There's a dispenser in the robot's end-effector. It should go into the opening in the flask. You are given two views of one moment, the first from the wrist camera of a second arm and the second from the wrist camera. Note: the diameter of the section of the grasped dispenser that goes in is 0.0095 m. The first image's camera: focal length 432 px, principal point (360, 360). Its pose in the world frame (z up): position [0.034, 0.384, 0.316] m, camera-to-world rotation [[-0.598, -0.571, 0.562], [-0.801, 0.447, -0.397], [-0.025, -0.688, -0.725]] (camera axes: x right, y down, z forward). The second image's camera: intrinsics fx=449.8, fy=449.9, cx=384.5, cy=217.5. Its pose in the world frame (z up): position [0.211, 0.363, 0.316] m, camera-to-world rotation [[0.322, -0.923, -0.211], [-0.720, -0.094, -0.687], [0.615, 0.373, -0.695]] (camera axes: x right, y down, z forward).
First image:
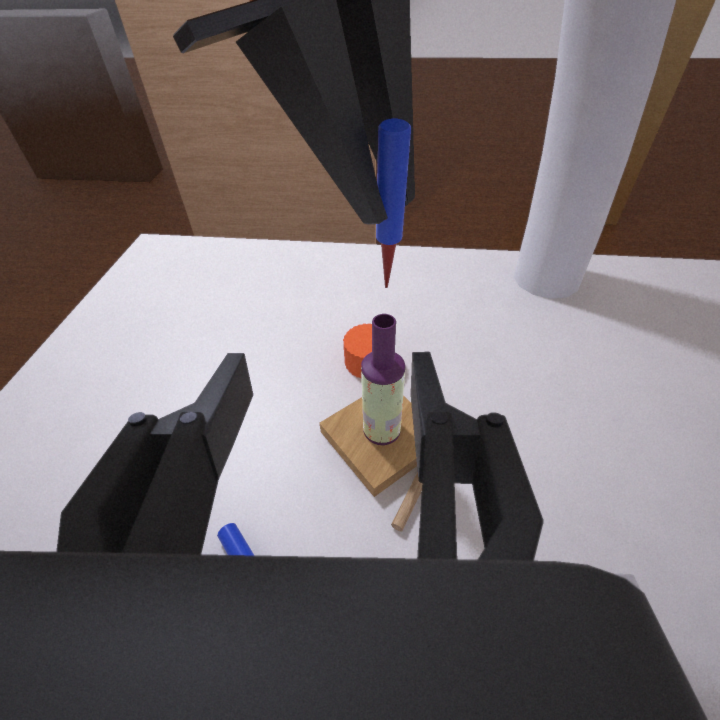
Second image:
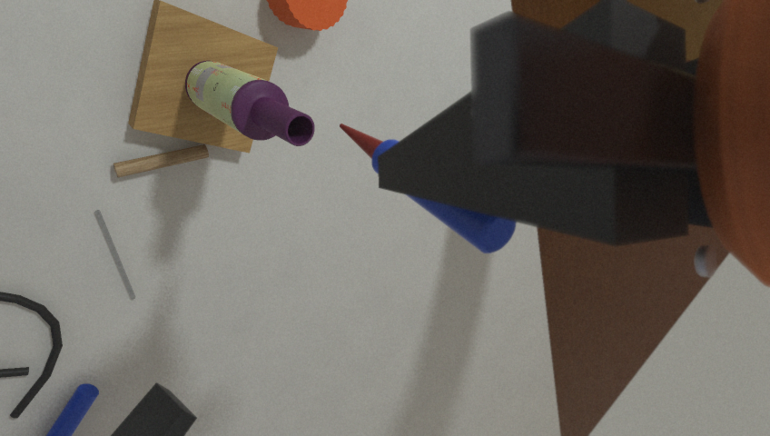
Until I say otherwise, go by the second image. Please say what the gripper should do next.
Swing the dispenser's back end 6.4 degrees up in the image and 2.7 degrees away from the camera, pivoting on its tip. Shift the dispenser 9 mm down in the image and 7 mm towards the camera. Then slide it straight in.
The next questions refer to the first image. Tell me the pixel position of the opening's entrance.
(384, 321)
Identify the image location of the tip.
(386, 287)
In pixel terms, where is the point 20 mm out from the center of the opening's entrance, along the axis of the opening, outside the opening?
(384, 295)
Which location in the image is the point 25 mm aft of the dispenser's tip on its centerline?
(388, 255)
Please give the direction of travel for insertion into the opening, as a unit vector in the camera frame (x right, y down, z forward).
[0.02, 0.69, 0.73]
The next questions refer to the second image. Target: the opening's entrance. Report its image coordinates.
(300, 130)
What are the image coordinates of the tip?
(341, 125)
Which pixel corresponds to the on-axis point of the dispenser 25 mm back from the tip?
(370, 145)
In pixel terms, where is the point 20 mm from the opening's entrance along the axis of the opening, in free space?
(323, 141)
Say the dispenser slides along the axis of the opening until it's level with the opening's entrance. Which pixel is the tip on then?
(320, 116)
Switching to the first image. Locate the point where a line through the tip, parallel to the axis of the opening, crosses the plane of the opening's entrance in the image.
(385, 309)
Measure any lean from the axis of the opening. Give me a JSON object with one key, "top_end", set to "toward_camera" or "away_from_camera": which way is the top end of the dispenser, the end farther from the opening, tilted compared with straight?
{"top_end": "toward_camera"}
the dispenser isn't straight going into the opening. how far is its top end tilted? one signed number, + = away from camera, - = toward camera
-6.8°
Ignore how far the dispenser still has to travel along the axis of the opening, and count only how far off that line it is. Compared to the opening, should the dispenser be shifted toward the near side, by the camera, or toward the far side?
Toward the near side, 12 mm.
